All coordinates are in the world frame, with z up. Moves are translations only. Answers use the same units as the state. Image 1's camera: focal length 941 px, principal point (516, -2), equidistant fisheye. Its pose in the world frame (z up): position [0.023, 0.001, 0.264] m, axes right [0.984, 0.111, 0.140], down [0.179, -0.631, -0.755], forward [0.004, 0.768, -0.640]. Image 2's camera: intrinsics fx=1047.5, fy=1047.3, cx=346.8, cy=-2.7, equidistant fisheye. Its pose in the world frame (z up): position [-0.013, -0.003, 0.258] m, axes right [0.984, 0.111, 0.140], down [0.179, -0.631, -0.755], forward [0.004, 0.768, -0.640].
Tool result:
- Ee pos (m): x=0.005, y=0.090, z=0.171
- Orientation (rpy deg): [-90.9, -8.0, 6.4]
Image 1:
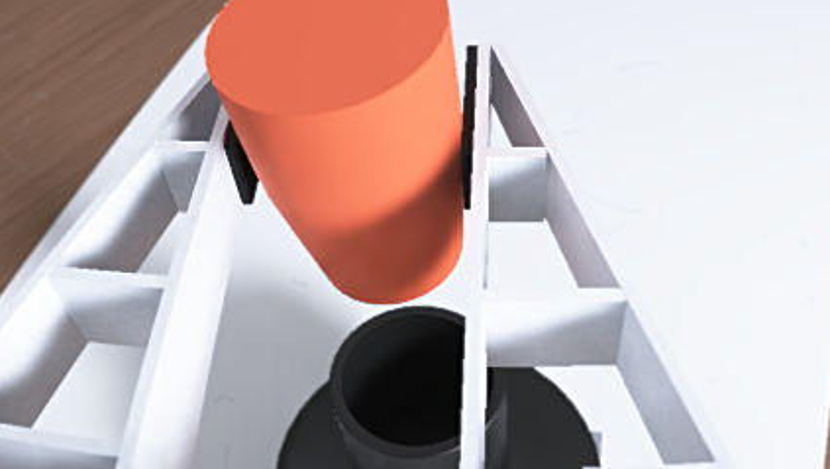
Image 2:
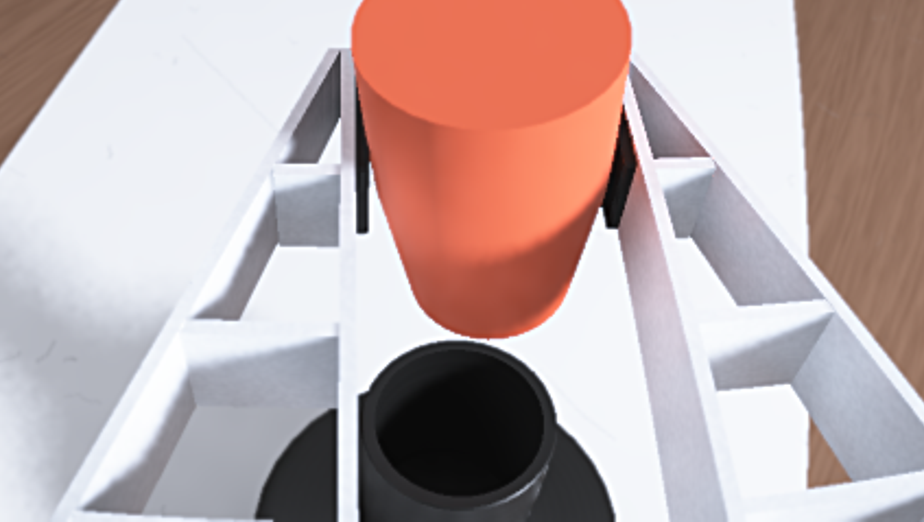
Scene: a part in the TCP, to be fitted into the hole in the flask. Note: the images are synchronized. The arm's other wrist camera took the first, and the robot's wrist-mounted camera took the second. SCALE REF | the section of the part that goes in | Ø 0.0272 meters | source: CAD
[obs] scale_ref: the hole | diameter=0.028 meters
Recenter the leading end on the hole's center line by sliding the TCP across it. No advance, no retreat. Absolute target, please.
x=0.005, y=0.091, z=0.171

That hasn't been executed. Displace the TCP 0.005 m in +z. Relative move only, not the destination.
x=0.000, y=0.000, z=0.005
